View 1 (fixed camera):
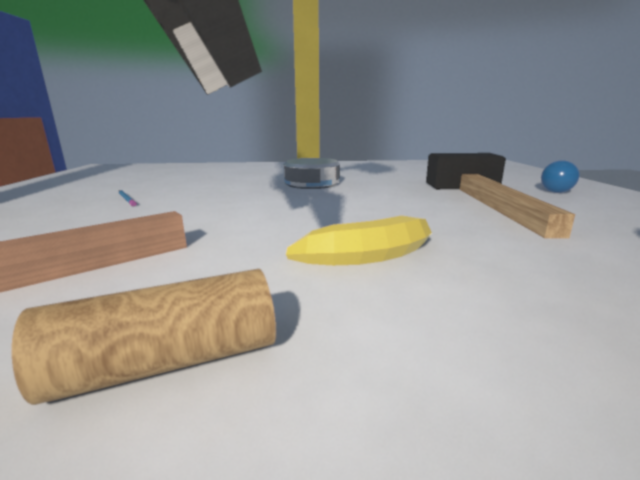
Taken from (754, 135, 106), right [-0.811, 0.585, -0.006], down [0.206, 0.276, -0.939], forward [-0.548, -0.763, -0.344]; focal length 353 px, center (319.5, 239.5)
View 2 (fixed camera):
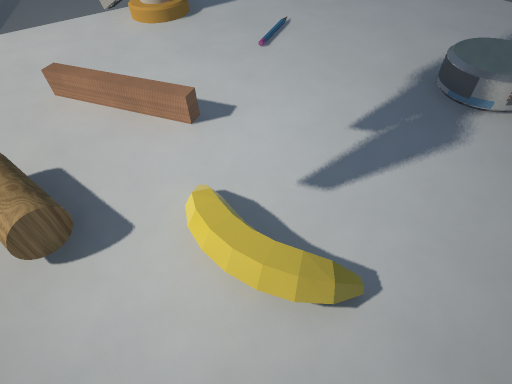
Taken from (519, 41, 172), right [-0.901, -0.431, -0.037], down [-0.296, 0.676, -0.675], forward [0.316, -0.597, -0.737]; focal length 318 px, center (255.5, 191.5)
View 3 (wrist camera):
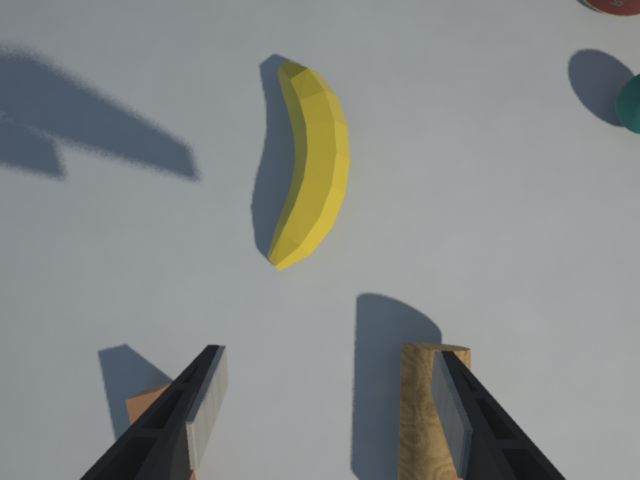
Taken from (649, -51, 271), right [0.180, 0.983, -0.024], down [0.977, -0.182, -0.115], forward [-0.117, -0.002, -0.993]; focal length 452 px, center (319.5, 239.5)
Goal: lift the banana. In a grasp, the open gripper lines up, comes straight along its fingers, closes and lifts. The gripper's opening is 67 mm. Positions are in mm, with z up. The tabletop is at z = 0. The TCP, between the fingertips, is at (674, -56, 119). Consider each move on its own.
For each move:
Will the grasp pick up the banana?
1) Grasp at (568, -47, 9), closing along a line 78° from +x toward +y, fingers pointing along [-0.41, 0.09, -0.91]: Yes.
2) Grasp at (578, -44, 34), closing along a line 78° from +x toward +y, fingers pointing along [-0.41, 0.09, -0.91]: No.
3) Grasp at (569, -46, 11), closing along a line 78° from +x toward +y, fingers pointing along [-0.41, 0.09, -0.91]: Yes.
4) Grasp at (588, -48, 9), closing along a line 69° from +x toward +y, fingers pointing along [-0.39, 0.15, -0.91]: Yes.
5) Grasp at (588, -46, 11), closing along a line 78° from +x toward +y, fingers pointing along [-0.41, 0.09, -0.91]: Yes.
